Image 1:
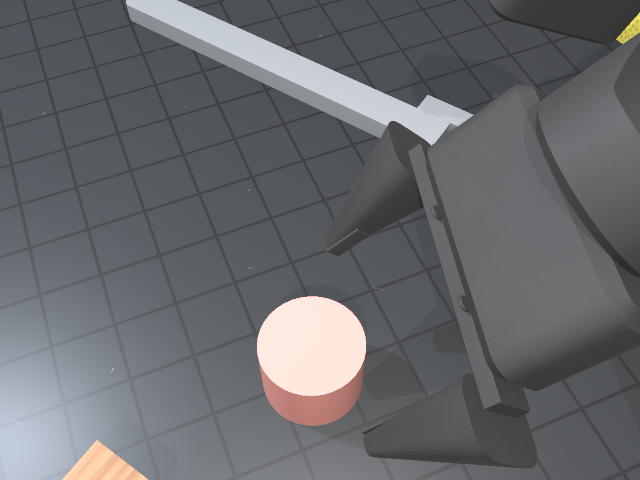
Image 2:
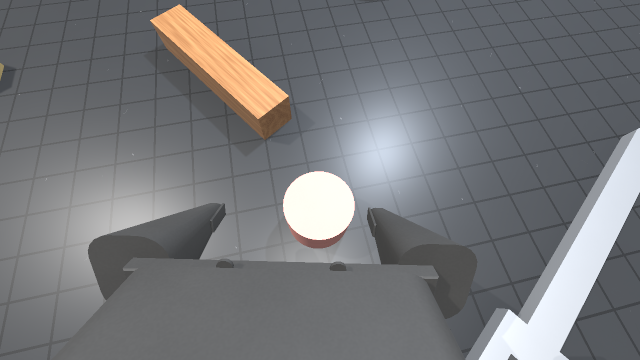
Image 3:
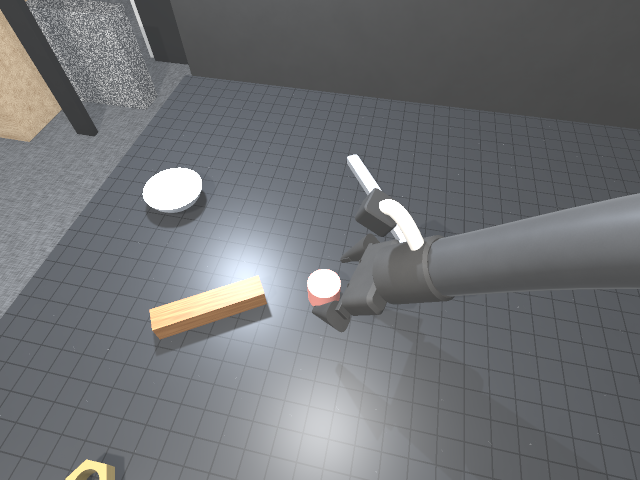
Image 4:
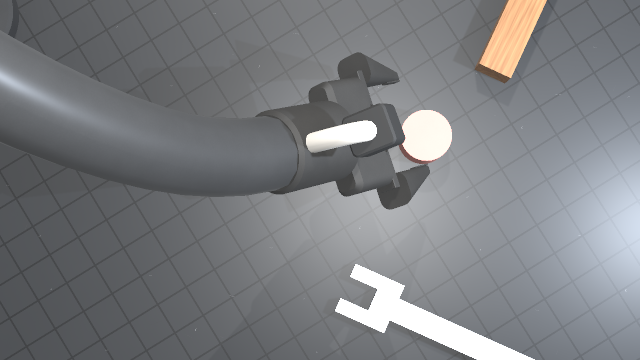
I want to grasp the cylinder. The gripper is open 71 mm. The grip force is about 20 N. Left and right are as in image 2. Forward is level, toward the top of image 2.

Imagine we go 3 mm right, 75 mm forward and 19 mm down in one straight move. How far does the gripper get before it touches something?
All the way
